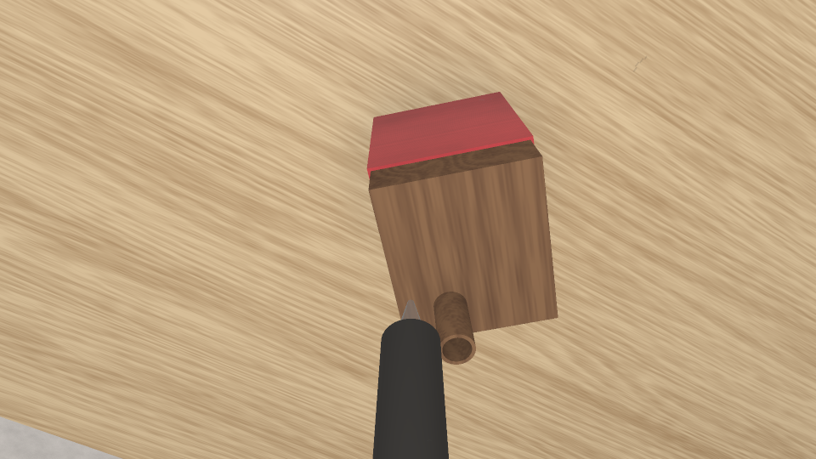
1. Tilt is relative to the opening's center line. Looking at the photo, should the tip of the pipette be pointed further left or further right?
It should be pointed further left.

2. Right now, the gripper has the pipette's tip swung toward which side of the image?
Right

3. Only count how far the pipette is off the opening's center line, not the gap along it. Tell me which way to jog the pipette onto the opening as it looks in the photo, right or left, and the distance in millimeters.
Right, 13.2 millimeters

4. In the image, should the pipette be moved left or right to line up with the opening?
Right

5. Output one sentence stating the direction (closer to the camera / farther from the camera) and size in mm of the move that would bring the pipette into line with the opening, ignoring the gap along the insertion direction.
Move it 23.2 mm farther from the camera.

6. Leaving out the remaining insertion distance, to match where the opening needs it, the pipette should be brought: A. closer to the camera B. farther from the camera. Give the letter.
B

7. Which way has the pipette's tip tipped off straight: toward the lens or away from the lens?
Toward the lens, by 2.0°.

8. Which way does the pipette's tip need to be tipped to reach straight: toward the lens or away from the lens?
Away from the lens, by 2.0°.
